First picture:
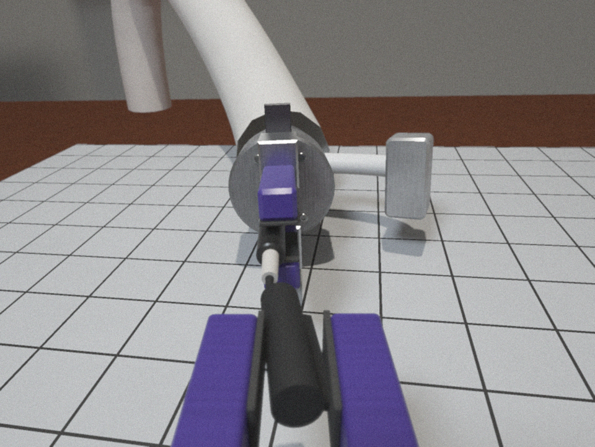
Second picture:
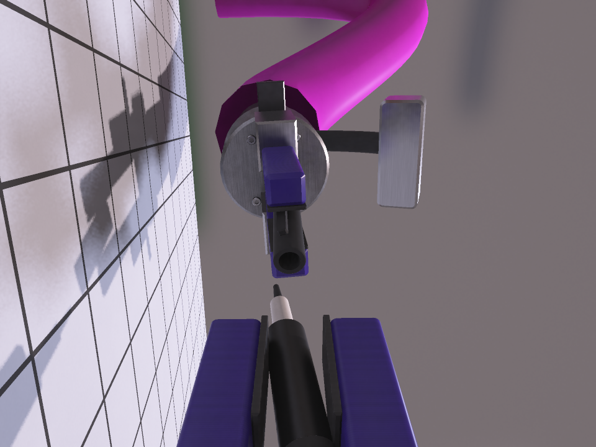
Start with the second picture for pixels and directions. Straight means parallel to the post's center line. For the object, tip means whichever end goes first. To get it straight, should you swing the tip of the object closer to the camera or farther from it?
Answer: closer
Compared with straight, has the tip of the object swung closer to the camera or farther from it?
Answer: farther
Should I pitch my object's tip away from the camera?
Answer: No.
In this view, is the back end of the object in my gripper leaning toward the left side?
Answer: No
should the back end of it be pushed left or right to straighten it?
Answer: left
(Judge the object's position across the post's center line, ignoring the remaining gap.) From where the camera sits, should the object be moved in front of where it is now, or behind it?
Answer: behind
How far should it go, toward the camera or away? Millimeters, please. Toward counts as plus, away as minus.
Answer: -2.7 mm
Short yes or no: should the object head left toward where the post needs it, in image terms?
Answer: Yes
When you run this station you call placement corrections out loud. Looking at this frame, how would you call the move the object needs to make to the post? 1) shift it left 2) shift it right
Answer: 1
